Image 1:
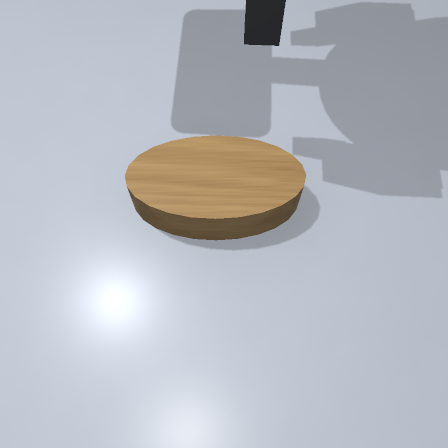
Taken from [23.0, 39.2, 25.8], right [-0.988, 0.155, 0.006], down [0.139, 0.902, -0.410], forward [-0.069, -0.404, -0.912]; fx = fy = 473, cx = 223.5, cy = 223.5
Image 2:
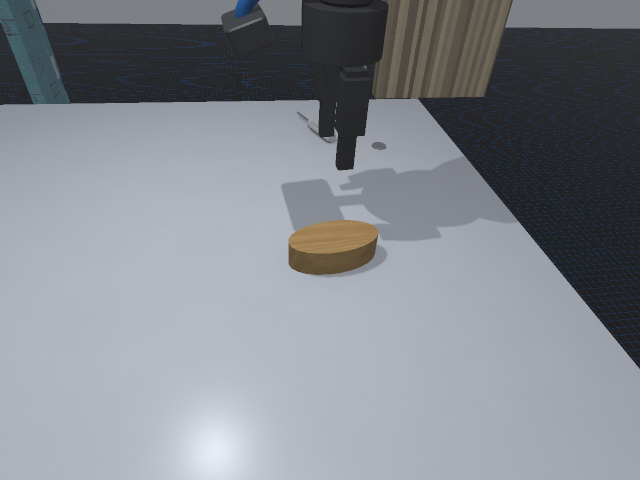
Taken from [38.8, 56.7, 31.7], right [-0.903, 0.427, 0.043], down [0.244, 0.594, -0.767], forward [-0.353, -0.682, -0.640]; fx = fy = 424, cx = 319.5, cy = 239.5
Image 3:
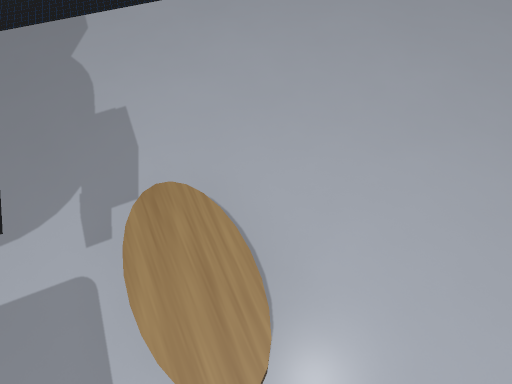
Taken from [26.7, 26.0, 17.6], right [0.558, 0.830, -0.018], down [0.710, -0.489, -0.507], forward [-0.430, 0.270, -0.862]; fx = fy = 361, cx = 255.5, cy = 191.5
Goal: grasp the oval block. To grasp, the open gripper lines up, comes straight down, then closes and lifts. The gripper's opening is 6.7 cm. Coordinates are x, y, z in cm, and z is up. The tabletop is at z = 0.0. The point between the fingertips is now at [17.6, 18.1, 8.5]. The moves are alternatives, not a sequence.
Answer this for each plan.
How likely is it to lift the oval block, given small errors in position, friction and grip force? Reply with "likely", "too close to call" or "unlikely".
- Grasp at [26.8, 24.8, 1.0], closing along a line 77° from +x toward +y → unlikely
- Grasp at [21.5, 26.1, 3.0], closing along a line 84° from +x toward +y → too close to call
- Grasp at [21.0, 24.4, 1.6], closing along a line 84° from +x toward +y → unlikely
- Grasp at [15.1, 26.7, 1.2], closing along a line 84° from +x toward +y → unlikely
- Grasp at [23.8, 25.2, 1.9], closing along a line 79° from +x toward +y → likely
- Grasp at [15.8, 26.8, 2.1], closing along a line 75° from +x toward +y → unlikely
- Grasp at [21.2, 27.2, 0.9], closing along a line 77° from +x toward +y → unlikely
